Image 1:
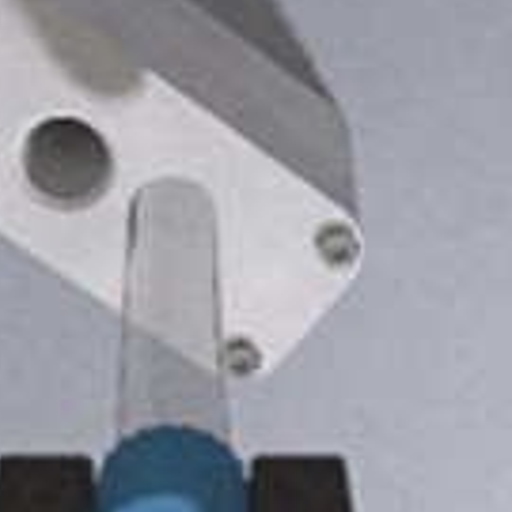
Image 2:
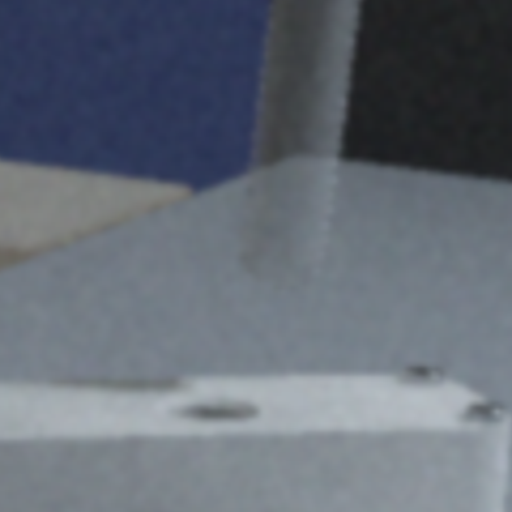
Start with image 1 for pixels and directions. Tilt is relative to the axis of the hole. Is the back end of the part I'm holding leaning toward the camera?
No.
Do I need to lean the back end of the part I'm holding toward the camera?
Yes.
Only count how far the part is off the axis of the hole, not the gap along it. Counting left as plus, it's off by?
-17.7 mm
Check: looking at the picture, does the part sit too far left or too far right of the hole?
Too far right
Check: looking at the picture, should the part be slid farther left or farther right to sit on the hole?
Farther left
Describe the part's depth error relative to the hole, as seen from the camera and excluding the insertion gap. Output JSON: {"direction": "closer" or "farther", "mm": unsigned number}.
{"direction": "closer", "mm": 4.3}
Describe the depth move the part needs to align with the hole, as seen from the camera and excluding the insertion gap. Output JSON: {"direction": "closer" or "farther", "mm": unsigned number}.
{"direction": "farther", "mm": 4.3}
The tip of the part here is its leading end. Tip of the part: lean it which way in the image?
Right
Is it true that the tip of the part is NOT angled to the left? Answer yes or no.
no
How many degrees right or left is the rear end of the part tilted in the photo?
4° right.
